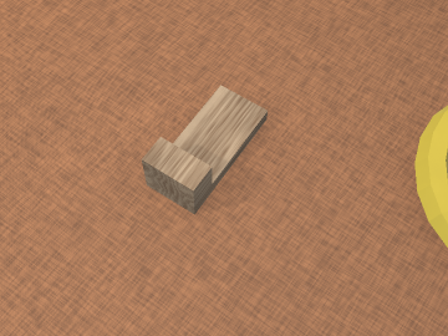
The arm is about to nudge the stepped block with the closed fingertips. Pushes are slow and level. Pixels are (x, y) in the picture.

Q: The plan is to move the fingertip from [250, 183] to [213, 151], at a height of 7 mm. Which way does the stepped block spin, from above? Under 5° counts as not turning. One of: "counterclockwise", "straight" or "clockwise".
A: counterclockwise
